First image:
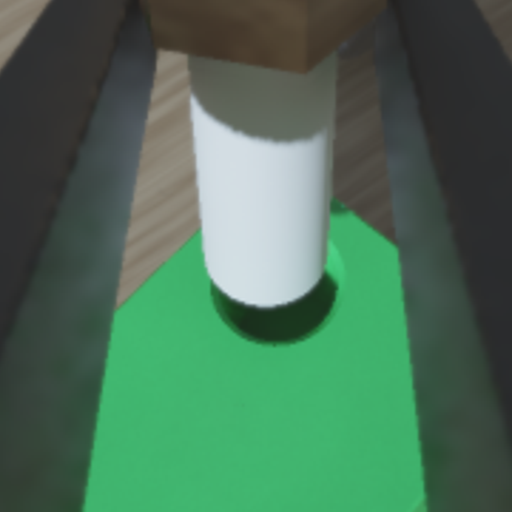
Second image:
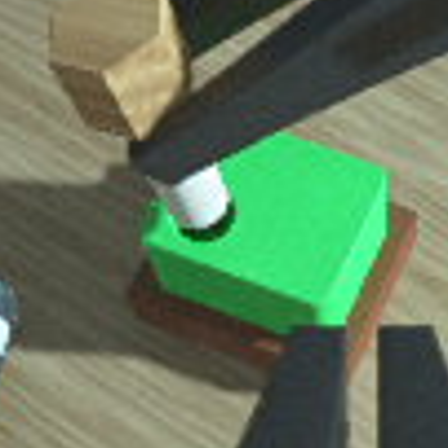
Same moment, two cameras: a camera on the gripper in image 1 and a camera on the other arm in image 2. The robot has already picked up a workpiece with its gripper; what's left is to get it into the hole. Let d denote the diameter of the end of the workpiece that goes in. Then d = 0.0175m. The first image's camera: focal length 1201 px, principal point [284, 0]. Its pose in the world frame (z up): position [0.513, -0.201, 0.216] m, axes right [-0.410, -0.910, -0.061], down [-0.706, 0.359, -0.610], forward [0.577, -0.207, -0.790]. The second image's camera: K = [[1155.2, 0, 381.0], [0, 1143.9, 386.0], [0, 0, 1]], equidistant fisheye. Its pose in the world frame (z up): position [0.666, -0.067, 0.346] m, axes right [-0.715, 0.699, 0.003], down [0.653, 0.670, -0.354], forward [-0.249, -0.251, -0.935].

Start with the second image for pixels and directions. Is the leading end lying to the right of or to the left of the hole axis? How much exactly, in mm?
0 mm
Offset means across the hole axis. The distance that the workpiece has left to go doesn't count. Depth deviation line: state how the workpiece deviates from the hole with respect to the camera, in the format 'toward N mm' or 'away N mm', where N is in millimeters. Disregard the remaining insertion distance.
toward 1 mm
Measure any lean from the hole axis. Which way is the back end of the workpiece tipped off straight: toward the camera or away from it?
The back end is tipped away from the camera.
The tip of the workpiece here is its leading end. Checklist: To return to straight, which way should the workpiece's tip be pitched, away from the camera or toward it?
The tip should be pitched 3° away from the camera.
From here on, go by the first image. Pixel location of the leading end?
[266, 250]
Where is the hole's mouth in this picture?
[277, 280]
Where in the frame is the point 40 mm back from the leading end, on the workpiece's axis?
[262, 63]
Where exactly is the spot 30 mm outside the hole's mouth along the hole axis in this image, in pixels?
[262, 180]
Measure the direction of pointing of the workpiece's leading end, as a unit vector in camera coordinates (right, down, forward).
[0.00, 0.70, 0.71]
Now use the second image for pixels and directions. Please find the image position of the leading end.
[197, 202]
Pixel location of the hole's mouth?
[202, 213]
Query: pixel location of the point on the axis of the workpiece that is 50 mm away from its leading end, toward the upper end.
[145, 103]
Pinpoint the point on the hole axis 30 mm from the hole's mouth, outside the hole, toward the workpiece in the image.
[188, 160]
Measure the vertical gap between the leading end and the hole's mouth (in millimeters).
9 mm
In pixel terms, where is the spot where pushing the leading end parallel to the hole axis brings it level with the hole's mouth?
[202, 217]
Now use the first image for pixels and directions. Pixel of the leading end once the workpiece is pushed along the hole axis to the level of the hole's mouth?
[270, 277]
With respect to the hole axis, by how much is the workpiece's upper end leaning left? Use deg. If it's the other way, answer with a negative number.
-4
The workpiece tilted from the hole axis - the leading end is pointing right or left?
left
